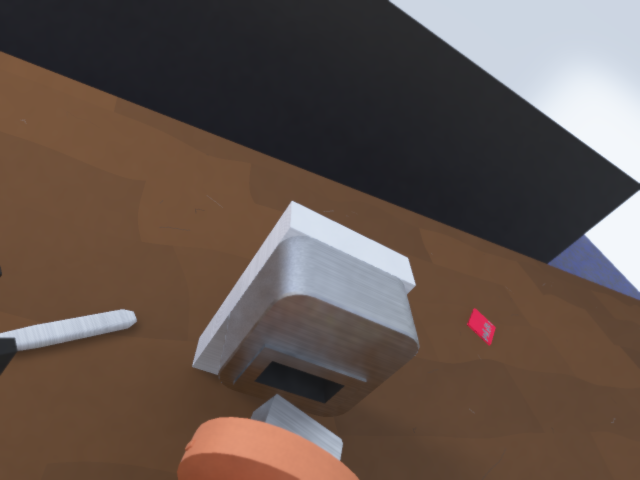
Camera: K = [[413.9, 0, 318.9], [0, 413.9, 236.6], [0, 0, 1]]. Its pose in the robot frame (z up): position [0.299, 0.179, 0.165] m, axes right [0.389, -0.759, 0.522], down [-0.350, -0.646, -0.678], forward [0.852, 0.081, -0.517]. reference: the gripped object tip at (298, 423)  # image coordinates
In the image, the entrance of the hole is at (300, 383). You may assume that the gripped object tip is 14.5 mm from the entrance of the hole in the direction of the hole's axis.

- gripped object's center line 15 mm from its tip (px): (286, 468)
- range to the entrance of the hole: 15.4 cm
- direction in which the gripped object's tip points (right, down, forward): [0.20, -0.49, 0.85]
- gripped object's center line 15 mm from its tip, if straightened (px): (297, 473)
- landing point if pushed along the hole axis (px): (299, 383)
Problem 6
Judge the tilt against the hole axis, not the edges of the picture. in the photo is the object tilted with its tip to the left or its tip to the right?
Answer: right
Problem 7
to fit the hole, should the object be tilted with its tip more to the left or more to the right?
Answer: left
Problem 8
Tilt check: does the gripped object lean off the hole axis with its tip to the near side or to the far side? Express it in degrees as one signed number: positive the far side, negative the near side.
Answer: +7.2
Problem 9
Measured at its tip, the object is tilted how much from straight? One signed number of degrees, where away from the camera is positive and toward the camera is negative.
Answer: +7.2°
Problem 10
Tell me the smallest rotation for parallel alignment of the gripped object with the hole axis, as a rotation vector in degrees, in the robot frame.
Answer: [0, 0, 15]
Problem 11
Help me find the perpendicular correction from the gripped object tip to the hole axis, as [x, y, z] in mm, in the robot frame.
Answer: [0.0, 0.0, 0.2]
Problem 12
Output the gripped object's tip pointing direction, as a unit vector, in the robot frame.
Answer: [0.97, 0.24, 0.00]
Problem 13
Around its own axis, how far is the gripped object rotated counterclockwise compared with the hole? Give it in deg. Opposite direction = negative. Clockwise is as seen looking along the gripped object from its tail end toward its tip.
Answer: -6.5
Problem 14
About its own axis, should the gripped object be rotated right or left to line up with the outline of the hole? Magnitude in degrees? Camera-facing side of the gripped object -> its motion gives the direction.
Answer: left, 6.5°
